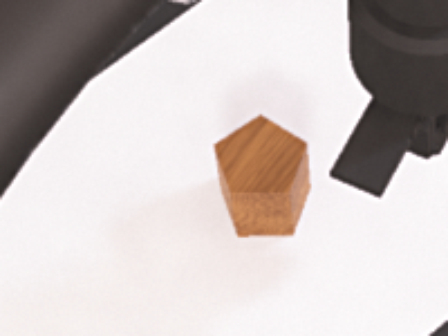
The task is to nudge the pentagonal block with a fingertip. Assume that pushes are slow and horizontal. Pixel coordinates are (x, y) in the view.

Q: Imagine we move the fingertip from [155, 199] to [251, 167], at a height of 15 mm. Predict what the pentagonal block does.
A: It slides, and turns clockwise by about 45° (seen from above).
